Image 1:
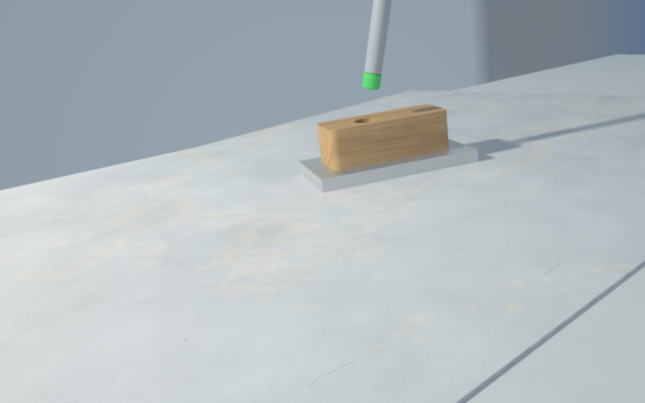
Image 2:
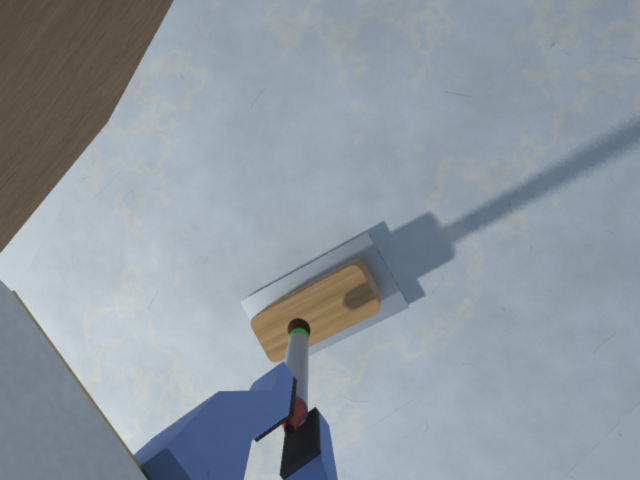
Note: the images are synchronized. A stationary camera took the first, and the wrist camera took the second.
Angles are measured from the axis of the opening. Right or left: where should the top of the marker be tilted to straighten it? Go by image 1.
left

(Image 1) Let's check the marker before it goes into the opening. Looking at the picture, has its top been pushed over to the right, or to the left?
Right

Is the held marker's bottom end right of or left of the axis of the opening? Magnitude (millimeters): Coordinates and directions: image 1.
5.5 mm right

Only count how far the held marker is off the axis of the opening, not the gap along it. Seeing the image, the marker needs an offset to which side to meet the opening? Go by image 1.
The left

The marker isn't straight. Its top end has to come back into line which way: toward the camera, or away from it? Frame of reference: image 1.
toward

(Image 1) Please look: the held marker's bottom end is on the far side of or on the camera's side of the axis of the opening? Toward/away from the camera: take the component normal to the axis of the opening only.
Far side
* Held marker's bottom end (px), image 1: [370, 88]
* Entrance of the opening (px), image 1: [365, 120]
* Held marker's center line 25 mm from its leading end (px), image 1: [376, 48]
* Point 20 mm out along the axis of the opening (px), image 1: [362, 89]
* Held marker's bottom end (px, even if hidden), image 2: [299, 337]
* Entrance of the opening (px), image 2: [299, 329]
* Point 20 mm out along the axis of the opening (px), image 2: [290, 341]
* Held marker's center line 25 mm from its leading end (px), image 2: [297, 351]
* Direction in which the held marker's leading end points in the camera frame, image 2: [-0.02, 0.00, 1.00]
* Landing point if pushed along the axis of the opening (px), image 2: [306, 326]
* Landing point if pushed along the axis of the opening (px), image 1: [373, 119]

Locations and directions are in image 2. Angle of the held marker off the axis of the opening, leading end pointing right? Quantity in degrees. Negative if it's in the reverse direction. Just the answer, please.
-13
